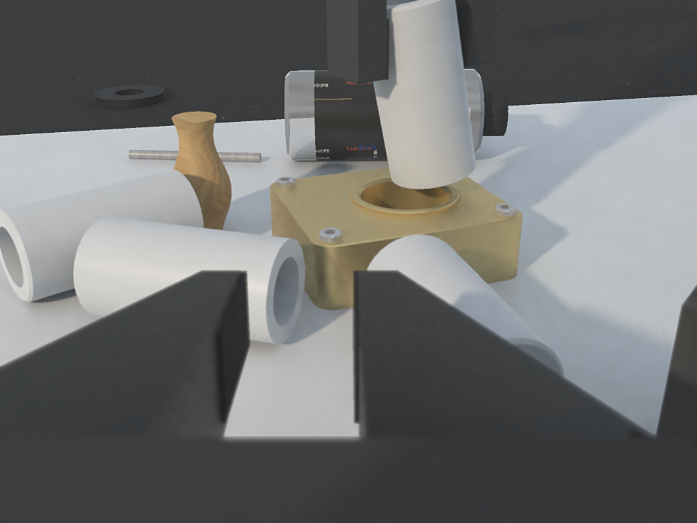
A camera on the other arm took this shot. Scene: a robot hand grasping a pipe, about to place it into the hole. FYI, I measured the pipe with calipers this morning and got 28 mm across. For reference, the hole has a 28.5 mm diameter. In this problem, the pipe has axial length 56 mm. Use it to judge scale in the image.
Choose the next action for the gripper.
Swing the pipe's back end 10.4° right and 5.2° away from the camera, pivoting on its tip. Move the pipe 9 mm left and 8 mm toward the camera. Then slide it straight in.
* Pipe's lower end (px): (433, 169)
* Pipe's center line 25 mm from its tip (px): (421, 96)
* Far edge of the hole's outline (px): (405, 178)
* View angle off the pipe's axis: 66.8°
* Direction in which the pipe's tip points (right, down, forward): [0.20, 0.86, 0.48]
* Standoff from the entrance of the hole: 5 mm
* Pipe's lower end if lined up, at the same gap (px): (405, 176)
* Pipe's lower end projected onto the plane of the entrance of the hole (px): (432, 185)
